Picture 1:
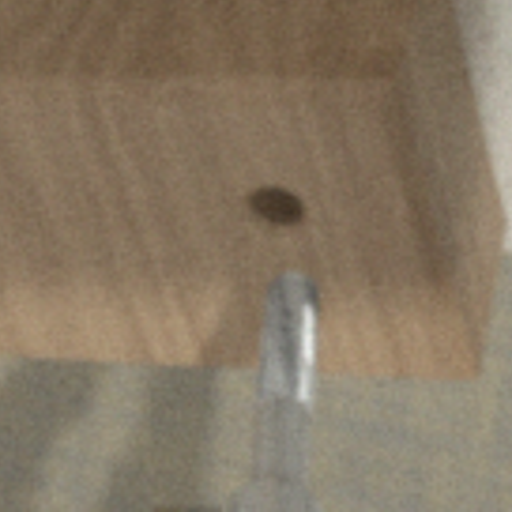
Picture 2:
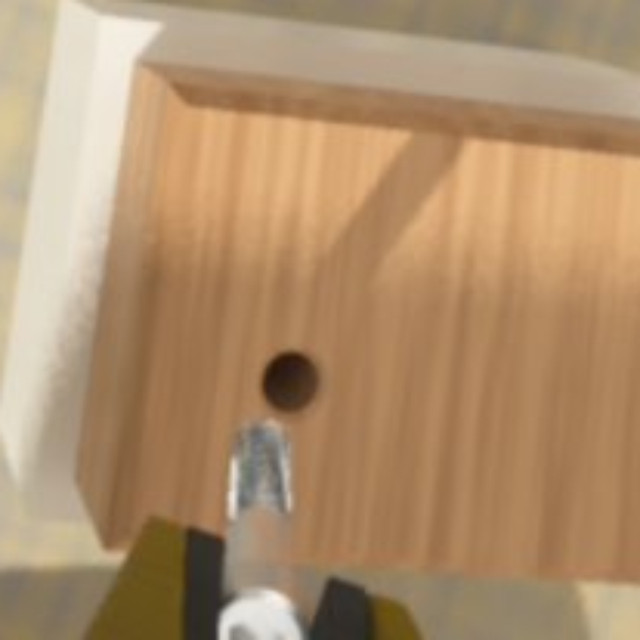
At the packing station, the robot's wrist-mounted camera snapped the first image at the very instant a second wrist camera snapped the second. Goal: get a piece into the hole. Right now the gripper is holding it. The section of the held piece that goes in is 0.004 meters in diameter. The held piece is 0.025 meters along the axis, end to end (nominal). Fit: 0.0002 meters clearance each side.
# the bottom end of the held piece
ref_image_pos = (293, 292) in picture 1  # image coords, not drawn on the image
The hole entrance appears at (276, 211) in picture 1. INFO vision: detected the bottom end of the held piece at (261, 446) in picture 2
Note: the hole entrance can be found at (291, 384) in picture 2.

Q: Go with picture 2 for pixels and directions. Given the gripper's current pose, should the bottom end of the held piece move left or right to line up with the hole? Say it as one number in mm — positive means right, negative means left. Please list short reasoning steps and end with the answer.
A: Tip at (261, 446), hole at (291, 384)
Gap along the axis ≈ 9.4 mm
Pushed straight in, it lands at (232, 407)
Its miss has a component of 59.0 px left
Scale that way ≈ 13.15 px/mm
Offset = 59.0 / 13.15 = 4.5 mm
=> 4.5
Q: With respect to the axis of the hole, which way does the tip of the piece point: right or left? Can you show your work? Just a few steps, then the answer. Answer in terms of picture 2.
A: Tip at (261, 446)
20 mm back along its center line: (256, 600)
If it were straight, that would be at (338, 548)
The difference has a component of 79.6 px left
At about 16.48 px/mm, that's 79.6 / 16.48 = 4.8 mm
Its rear end leans asin(4.8 / 20) = 14° that way, so its tip points right
=> right
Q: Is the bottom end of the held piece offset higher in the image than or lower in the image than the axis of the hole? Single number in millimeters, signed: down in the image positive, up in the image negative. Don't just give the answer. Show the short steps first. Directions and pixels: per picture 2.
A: Tip at (261, 446), hole at (291, 384)
Gap along the axis ≈ 9.4 mm
Pushed straight in, it lands at (232, 407)
Its miss has a component of 19.5 px down in the image
Scale that way ≈ 14.28 px/mm
Offset = 19.5 / 14.28 = 1.4 mm
=> 1.4
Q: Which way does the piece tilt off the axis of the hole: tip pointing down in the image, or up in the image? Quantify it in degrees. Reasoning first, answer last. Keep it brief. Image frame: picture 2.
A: Tip at (261, 446)
20 mm back along its center line: (256, 600)
If it were straight, that would be at (338, 548)
The difference has a component of 49.8 px down in the image
At about 18.19 px/mm, that's 49.8 / 18.19 = 2.7 mm
Its rear end leans asin(2.7 / 20) = 8° that way, so its tip points up in the image
=> up, 8°
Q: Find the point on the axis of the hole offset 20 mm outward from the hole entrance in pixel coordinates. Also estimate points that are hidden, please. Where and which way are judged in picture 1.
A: (206, 432)
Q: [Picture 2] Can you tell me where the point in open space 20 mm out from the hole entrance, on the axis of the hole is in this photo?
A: (367, 468)
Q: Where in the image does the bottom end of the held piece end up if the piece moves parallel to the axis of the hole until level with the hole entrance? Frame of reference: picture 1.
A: (322, 194)
